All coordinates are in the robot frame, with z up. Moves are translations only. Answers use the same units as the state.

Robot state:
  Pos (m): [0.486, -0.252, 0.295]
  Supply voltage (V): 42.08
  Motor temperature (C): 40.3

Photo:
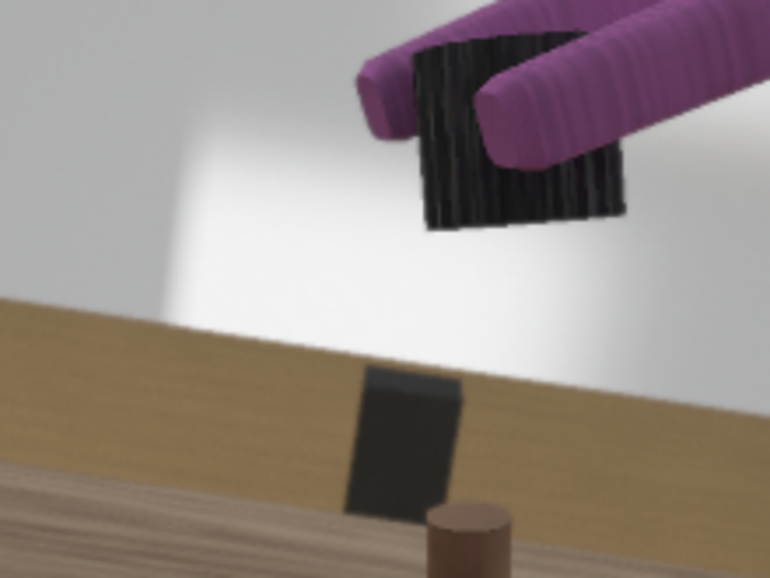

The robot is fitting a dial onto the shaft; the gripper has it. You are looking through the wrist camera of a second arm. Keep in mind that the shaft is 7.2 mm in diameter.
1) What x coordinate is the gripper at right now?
0.486 m
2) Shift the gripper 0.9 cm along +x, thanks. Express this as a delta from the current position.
[0.009, 0.000, 0.000]
